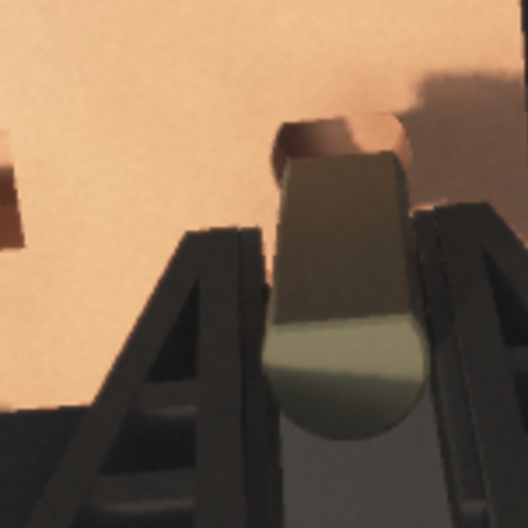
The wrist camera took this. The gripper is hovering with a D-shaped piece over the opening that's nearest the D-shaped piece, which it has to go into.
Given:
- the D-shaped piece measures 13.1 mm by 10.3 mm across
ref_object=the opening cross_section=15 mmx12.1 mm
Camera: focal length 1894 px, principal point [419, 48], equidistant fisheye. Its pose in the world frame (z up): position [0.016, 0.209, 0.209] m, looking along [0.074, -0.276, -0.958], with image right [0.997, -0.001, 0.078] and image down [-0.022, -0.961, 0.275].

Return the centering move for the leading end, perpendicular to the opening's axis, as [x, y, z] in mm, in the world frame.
[0.0, 0.3, 0.0]
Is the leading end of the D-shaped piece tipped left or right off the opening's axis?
Right
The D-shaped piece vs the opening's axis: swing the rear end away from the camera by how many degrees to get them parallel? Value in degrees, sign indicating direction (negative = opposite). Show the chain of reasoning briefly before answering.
Leading end at [344, 188]
50 mm back along its center line: [346, 358]
If it were straight, that would be at [369, 404]
The difference has a component of 47.7 px toward the camera
At about 11.3 px/mm, that's 47.7 / 11.3 = 4.2 mm
Its rear end leans asin(4.2 / 50) = 5° that way, so its leading end points away from the camera
Answer: 5
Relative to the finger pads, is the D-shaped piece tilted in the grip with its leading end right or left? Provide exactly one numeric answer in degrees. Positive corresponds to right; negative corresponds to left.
2
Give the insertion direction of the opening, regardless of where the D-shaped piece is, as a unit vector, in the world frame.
[0.00, 0.00, -1.00]
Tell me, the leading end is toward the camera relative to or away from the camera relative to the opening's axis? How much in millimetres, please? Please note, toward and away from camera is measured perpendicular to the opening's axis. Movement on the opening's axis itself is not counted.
Away, 0.3 mm
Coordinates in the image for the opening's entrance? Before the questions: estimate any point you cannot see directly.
[341, 159]
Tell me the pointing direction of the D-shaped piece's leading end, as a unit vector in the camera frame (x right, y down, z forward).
[-0.04, -0.20, 0.98]
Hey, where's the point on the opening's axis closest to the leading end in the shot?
[344, 184]
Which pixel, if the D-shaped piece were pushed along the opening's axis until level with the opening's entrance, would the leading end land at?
[341, 162]
